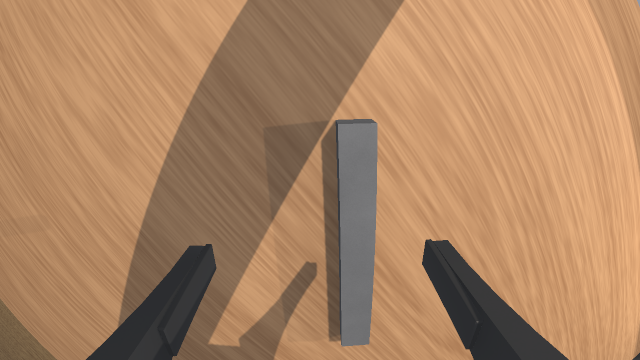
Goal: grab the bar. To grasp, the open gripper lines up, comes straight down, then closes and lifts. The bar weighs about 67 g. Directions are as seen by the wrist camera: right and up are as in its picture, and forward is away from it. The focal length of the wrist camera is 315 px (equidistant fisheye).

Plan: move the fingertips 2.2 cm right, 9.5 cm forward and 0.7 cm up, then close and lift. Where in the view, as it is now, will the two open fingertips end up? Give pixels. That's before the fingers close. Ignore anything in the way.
[294, 211] and [408, 208]

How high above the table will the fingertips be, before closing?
0.7 cm

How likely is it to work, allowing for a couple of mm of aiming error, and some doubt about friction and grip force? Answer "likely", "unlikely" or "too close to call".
likely
